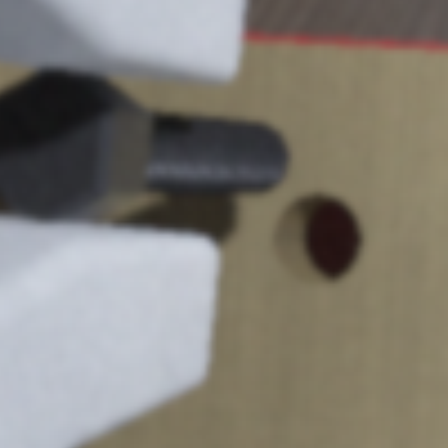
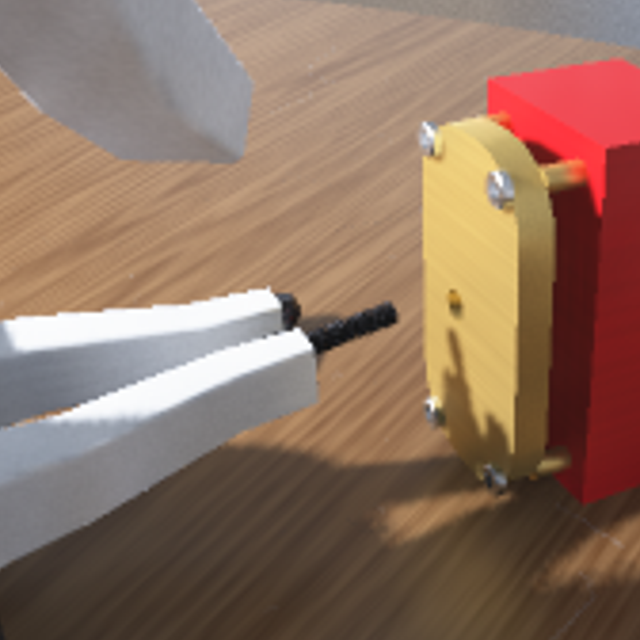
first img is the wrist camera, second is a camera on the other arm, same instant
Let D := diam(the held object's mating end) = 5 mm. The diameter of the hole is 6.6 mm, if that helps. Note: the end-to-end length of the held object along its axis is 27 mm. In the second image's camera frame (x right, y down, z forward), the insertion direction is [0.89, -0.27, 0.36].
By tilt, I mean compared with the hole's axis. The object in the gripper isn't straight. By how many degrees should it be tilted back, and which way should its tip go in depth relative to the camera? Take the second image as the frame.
2.6°, tip away from the camera
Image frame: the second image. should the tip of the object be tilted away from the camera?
yes
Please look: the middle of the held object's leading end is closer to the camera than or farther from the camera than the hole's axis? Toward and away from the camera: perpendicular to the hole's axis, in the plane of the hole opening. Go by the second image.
farther
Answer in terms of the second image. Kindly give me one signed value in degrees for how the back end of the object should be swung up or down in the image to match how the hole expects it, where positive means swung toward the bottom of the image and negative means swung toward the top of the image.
-6.2°
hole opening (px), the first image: (317, 239)
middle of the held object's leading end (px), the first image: (257, 157)
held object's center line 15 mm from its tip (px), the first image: (148, 151)
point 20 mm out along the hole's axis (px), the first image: (224, 240)
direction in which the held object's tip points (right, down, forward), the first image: [0.26, 0.01, 0.96]
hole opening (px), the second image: (455, 305)
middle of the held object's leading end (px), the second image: (393, 312)
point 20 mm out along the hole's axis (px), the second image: (361, 330)
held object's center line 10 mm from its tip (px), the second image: (347, 330)
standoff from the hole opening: 11 mm
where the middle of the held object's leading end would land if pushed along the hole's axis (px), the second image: (443, 299)
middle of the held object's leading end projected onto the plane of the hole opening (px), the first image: (306, 163)
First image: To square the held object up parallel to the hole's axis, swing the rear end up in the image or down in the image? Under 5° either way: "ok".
ok
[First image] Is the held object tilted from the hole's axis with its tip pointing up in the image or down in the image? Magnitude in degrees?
1.0° up
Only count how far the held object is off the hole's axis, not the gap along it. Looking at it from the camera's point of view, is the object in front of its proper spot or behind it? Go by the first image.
behind
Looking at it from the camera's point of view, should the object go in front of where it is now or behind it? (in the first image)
front
